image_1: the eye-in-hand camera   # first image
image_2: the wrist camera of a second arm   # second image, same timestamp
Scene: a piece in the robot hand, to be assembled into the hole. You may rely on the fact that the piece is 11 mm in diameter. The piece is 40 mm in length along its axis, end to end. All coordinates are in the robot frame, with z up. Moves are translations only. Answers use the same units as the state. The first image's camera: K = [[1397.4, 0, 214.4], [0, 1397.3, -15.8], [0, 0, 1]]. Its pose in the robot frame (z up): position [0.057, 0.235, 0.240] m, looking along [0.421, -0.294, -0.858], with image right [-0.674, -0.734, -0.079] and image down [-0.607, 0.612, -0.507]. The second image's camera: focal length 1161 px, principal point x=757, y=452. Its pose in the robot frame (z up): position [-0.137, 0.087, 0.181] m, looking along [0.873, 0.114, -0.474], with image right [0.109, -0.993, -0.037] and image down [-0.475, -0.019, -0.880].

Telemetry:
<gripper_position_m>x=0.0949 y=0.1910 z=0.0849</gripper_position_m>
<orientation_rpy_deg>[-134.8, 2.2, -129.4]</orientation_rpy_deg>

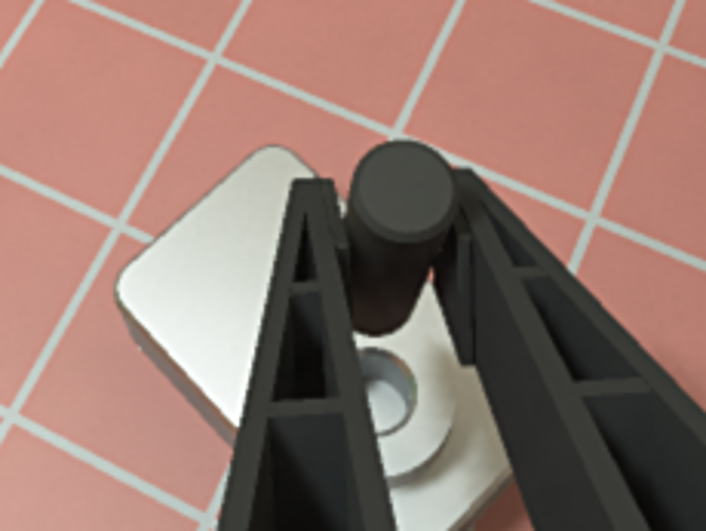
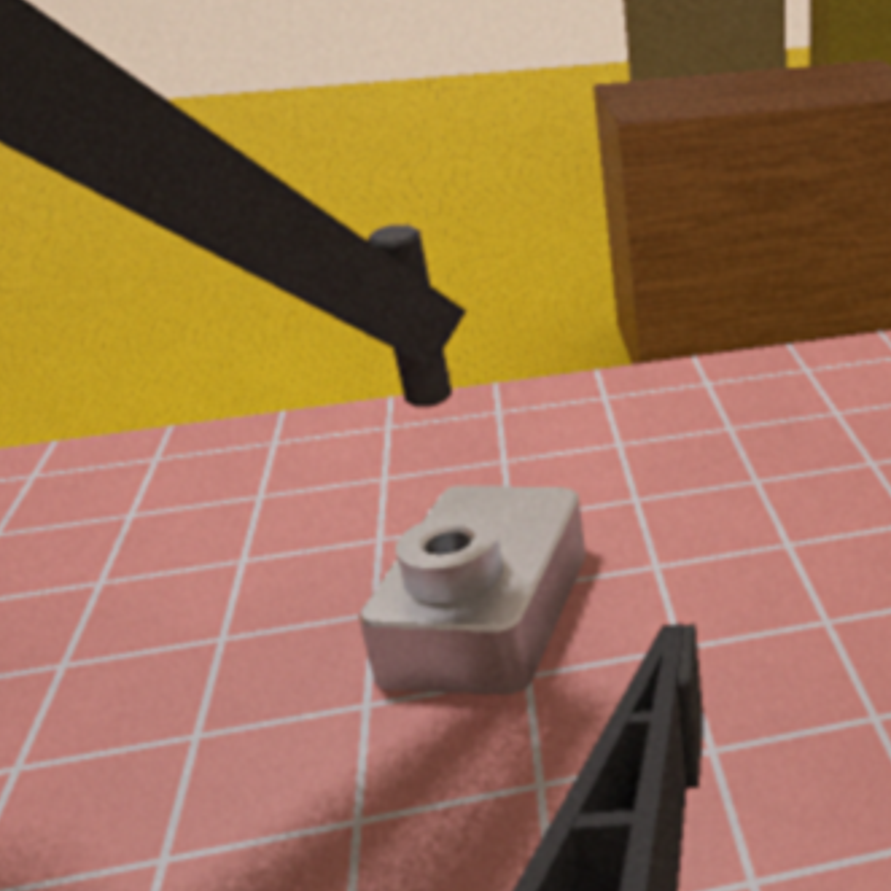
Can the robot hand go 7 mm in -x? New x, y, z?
x=0.0879 y=0.1910 z=0.0849
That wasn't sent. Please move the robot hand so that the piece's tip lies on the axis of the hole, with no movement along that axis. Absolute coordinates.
x=0.0927 y=0.1923 z=0.0849
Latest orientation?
[-134.8, 2.2, -129.4]
